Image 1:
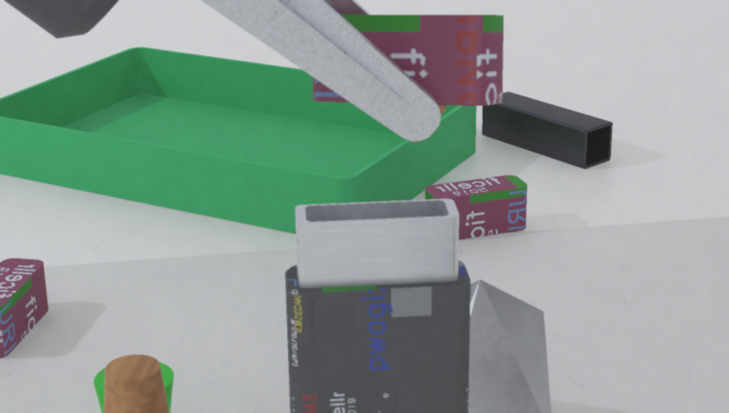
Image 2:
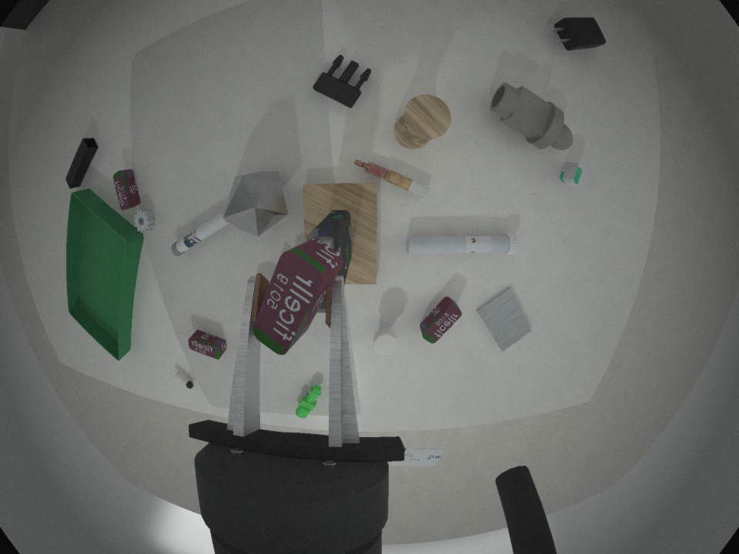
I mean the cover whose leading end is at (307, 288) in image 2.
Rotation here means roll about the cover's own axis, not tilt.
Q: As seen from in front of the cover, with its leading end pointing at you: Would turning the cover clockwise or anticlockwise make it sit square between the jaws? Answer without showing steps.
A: clockwise

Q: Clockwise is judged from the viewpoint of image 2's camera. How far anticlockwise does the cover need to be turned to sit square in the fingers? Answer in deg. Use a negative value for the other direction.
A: 29.8

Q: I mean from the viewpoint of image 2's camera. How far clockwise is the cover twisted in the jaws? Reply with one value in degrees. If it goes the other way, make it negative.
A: 29.8
